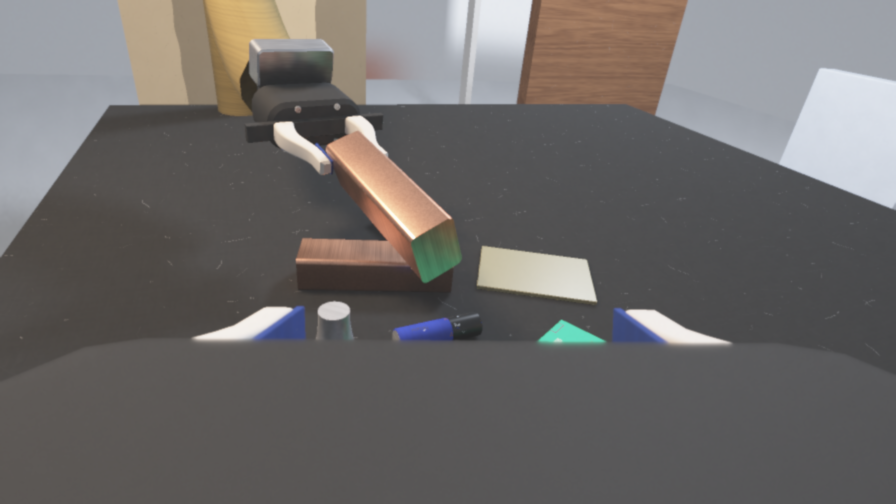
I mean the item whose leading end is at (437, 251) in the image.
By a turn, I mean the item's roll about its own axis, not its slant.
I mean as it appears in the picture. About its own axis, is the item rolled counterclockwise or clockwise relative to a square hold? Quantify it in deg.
Counterclockwise, 22°

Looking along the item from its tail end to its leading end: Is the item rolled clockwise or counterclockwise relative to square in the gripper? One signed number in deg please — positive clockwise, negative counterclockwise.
+22

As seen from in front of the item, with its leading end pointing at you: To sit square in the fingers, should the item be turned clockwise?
Yes
